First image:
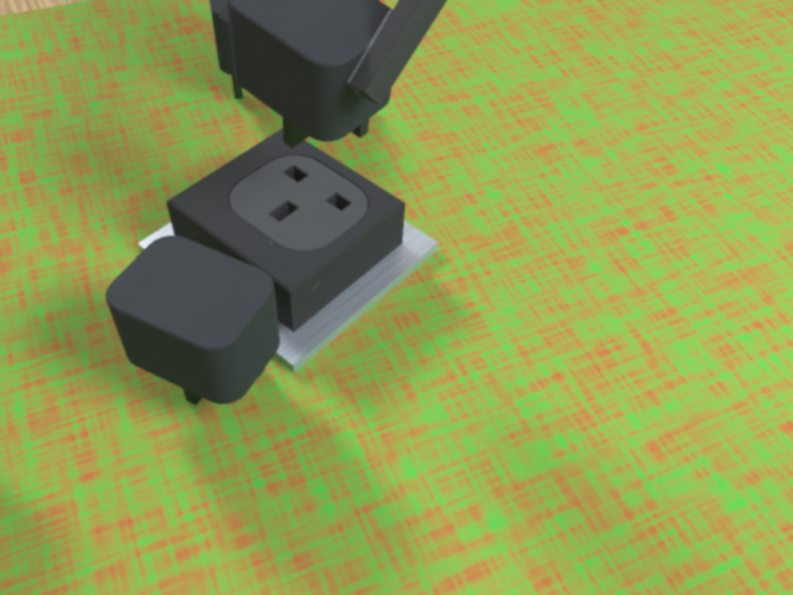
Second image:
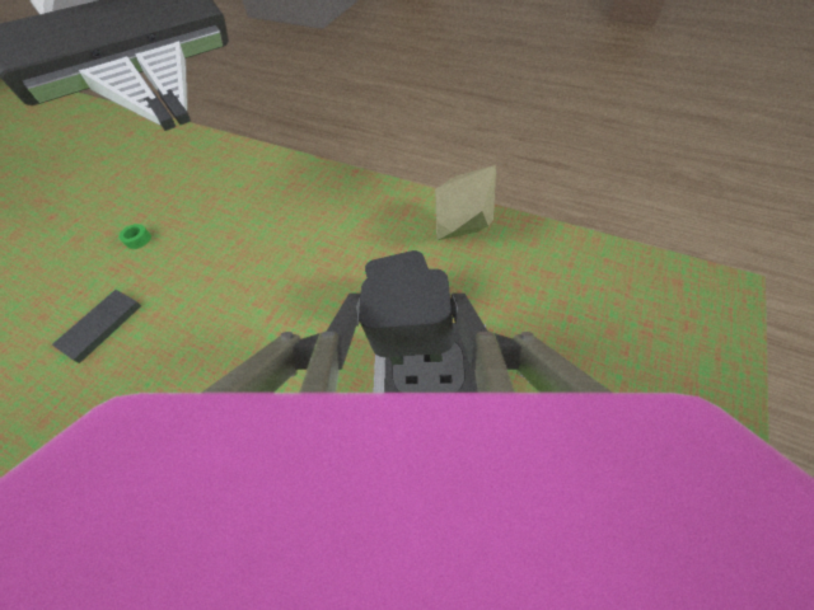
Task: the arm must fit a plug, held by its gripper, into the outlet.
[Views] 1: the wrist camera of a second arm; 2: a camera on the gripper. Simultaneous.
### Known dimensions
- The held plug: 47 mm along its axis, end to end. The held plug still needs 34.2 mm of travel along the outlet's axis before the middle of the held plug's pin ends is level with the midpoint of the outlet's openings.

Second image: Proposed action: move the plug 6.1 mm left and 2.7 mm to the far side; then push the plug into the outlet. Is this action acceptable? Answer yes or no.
No. That move goes the wrong way. Tilt the plug's top 5.9° right and 3.5° to the near side, pivoting on its tip. Shift the plug 6.1 mm right and 2.7 mm to the far side. Then slide it straight in.

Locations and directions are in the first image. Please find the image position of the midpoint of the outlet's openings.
(298, 200)

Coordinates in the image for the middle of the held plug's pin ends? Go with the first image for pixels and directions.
(312, 128)

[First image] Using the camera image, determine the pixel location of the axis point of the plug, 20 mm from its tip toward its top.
(312, 81)

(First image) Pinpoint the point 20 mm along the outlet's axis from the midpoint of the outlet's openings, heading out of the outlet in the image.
(295, 157)

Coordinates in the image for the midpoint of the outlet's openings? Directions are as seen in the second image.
(428, 365)

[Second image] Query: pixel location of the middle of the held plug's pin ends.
(417, 346)

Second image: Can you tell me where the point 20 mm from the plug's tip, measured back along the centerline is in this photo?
(412, 327)

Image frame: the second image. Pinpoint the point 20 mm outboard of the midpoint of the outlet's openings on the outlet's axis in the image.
(427, 352)

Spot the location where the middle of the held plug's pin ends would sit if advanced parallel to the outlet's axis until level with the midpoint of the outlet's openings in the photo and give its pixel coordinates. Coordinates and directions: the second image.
(419, 369)

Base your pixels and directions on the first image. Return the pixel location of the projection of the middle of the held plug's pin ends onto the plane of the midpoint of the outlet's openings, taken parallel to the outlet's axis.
(316, 204)
